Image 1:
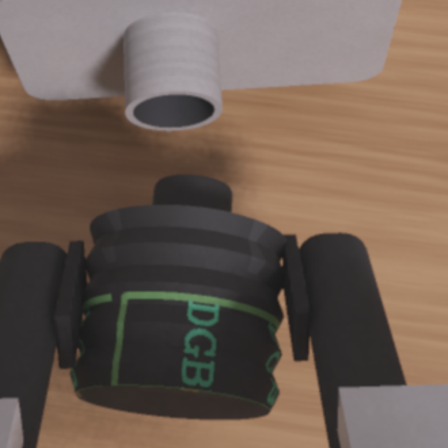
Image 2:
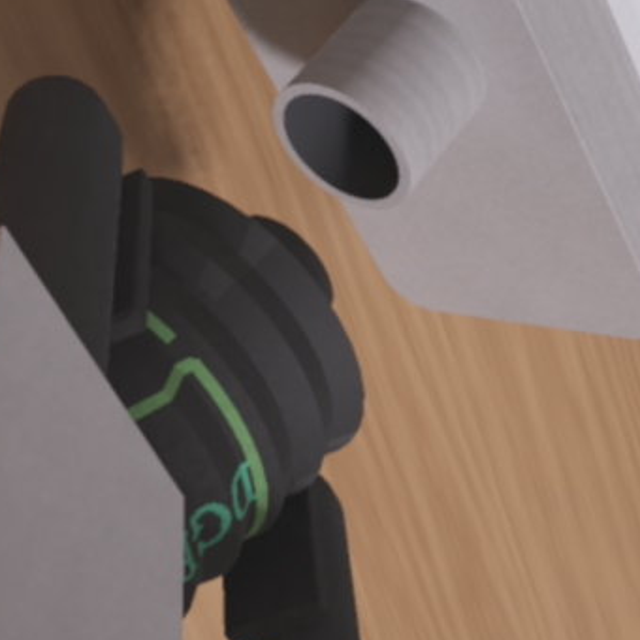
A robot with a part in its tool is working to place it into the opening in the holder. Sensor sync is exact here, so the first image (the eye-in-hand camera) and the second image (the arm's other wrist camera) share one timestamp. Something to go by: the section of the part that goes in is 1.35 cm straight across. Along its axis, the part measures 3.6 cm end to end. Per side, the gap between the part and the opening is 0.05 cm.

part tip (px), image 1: [193, 188]
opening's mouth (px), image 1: [173, 111]
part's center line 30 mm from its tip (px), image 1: [176, 364]
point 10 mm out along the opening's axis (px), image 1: [176, 164]
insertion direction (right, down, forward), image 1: [-0.06, -0.92, 0.39]
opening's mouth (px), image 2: [340, 148]
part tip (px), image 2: [282, 268]
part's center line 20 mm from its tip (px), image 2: [149, 390]
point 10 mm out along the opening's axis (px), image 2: [286, 210]
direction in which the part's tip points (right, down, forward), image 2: [0.65, -0.55, 0.52]
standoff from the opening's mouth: 15 mm
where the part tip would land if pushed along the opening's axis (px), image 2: [365, 169]
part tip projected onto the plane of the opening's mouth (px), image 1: [189, 106]
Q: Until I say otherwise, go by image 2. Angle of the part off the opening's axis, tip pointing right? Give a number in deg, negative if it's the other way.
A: 6
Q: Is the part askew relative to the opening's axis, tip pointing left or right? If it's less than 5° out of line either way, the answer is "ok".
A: right
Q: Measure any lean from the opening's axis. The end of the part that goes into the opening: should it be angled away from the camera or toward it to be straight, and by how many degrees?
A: Toward the camera, 5°
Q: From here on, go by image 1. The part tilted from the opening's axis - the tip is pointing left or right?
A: right
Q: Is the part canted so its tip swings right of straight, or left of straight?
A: Right
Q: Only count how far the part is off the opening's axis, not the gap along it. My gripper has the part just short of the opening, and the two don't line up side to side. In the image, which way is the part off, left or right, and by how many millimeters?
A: Right, 3 mm
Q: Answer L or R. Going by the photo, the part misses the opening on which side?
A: R
